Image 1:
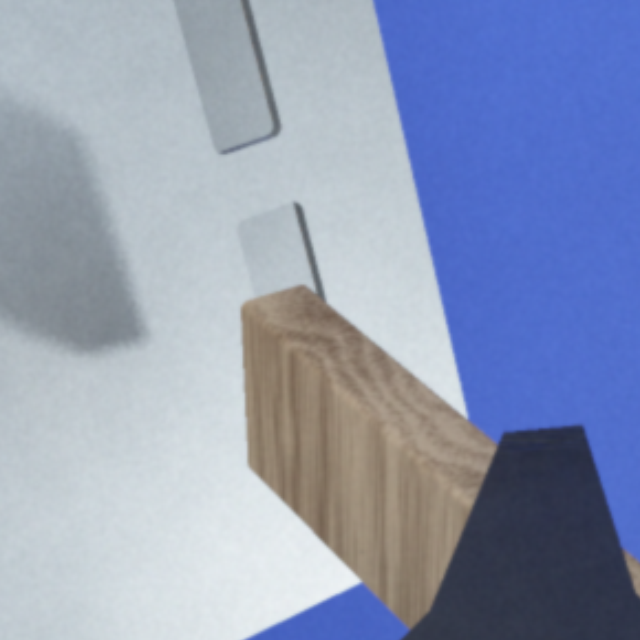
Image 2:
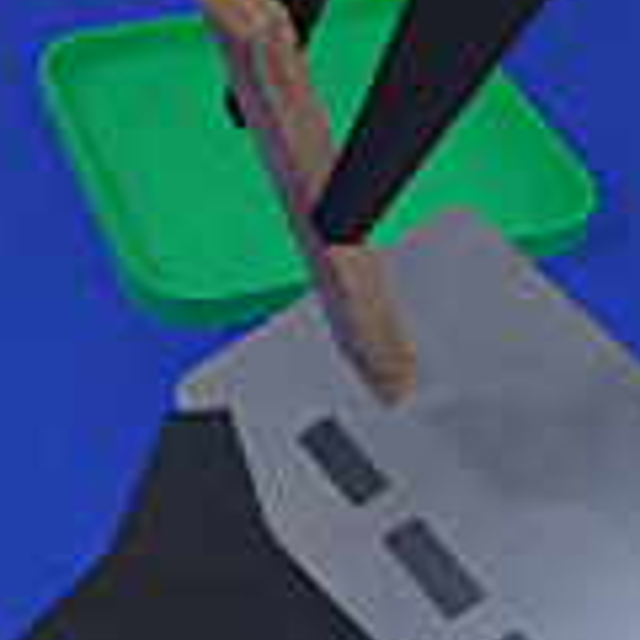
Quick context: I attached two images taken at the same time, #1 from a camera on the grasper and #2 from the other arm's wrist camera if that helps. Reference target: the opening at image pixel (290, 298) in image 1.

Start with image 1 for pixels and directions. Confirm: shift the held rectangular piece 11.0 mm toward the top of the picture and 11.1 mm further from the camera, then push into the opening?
No. Tilt the held rectangular piece's rear end 11° toward the top of the picture and 11° nearer to the camera, pivoting on its leading end. Roll it 6° anticlockwise, as seen from its rear end. Then make that move, and guide it straight in.
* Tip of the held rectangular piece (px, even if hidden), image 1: (274, 376)
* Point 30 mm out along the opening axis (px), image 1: (390, 338)
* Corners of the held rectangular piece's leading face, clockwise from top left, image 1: (243, 303), (298, 287), (302, 443), (250, 461)
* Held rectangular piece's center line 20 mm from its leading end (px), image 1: (353, 448)
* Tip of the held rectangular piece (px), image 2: (381, 371)
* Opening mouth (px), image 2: (342, 460)
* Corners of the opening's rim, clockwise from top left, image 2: (294, 436), (329, 412), (392, 485), (356, 510)
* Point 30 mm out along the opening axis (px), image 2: (325, 397)
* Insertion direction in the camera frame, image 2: [0.24, 0.51, 0.82]
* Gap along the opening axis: 24.9 mm
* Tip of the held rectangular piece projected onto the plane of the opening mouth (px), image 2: (392, 425)
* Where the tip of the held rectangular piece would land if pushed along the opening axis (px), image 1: (198, 338)
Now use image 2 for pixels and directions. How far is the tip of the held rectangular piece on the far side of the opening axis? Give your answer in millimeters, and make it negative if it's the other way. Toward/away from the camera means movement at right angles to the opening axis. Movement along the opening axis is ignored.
6.9
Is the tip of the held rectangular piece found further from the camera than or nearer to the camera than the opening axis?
Further
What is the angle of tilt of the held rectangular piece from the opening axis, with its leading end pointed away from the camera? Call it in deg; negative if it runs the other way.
-14
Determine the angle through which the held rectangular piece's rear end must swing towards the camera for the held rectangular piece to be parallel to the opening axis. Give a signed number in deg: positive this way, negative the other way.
14
